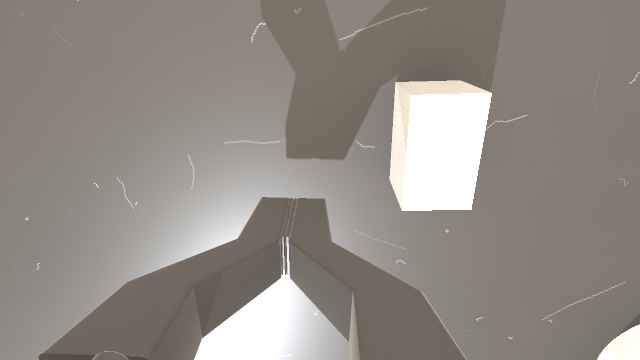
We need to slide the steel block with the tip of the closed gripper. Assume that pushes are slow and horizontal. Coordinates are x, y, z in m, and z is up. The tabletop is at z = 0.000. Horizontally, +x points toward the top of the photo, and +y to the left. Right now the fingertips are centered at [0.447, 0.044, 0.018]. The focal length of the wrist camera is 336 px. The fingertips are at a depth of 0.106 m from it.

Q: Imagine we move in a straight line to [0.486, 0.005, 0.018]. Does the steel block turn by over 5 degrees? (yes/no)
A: yes

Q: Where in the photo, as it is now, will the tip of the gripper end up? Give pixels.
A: [436, 90]
